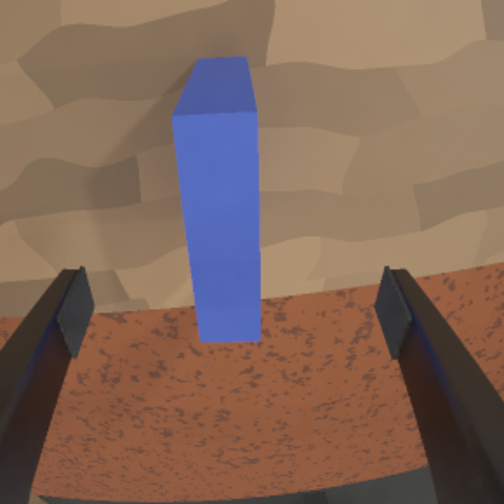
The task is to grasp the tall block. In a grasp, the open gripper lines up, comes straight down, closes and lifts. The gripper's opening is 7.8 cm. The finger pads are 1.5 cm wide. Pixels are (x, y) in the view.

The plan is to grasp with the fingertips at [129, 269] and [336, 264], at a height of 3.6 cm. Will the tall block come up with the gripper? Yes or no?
Yes
